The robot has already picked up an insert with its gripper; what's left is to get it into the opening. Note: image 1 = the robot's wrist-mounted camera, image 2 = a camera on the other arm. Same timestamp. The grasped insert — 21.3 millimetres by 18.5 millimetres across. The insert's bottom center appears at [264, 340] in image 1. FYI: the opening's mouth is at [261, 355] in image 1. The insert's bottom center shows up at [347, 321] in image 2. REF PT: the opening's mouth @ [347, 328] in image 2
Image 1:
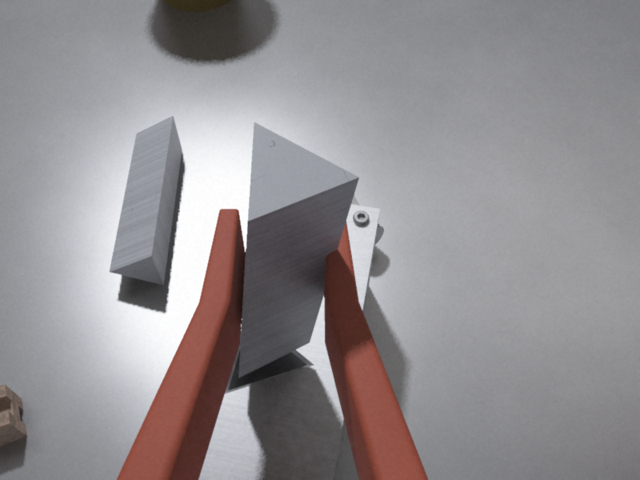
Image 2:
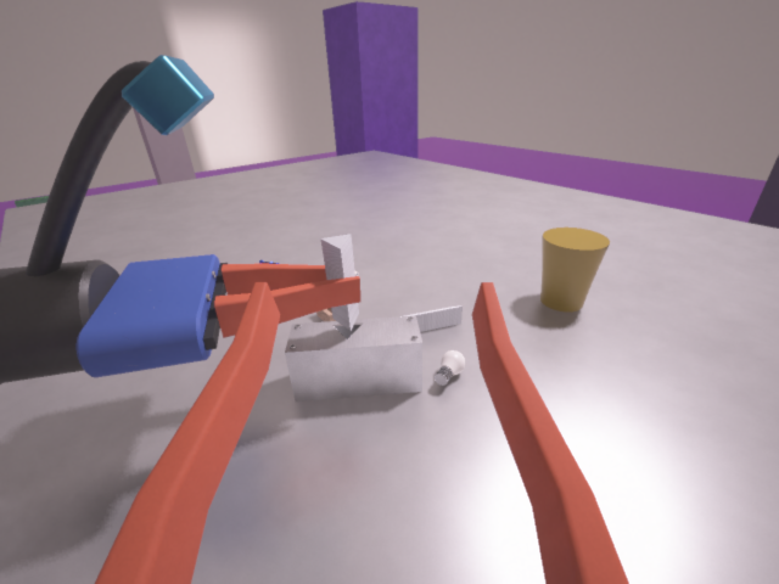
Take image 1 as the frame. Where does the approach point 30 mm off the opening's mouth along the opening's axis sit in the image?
[252, 304]
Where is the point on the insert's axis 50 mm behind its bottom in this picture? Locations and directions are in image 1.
[277, 242]
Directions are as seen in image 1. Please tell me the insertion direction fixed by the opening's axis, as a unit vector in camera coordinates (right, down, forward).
[-0.01, 0.56, 0.83]
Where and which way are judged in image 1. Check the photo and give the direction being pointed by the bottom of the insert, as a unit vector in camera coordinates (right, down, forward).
[-0.13, 0.53, 0.84]
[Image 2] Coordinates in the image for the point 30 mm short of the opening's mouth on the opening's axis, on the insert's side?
[344, 296]
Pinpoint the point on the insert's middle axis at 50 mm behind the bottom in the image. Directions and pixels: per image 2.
[340, 268]
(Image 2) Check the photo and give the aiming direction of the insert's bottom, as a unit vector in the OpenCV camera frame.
[0.02, 0.79, 0.62]
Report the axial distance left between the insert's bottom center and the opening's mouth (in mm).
8.4 mm
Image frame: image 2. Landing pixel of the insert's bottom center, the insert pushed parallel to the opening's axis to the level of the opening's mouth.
[348, 329]
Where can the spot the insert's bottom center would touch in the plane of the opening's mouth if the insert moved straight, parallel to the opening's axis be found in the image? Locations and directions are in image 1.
[266, 353]
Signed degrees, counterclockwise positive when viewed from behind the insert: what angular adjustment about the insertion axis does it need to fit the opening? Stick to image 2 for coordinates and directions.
-11
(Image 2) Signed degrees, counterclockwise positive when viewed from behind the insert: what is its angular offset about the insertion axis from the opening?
+11
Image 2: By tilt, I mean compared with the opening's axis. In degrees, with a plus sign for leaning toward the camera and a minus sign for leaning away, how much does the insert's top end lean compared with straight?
+7°
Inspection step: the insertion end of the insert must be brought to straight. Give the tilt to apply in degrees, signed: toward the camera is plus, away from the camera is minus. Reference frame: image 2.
7°
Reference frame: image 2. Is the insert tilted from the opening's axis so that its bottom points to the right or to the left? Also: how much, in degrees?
right, 1°
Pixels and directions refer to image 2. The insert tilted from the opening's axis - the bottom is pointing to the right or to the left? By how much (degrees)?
right, 1°
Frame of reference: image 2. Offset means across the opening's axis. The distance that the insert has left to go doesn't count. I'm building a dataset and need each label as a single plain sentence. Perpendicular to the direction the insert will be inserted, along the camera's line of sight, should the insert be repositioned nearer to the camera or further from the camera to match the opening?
It should be repositioned further from the camera.
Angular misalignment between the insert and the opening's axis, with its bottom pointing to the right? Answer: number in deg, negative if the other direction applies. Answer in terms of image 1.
-7
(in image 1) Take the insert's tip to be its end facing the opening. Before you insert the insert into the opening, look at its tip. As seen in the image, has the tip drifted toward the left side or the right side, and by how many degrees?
The left side, 7 degrees
